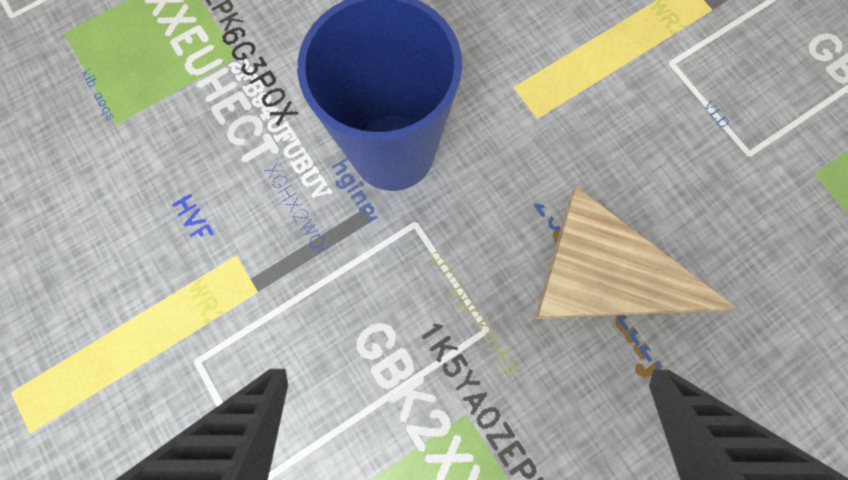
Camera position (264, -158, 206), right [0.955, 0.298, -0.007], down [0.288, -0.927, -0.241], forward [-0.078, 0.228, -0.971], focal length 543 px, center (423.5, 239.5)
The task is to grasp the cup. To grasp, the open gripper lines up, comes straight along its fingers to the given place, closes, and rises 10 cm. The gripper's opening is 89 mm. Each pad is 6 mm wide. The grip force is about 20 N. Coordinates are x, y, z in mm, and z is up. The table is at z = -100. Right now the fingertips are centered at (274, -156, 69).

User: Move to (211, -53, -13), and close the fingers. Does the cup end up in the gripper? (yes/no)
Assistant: yes

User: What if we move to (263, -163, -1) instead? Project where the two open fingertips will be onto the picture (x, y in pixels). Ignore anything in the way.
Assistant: (301, 384) and (543, 385)

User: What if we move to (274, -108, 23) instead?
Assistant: (369, 240) and (626, 240)

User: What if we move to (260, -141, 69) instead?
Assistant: (257, 303) and (609, 304)
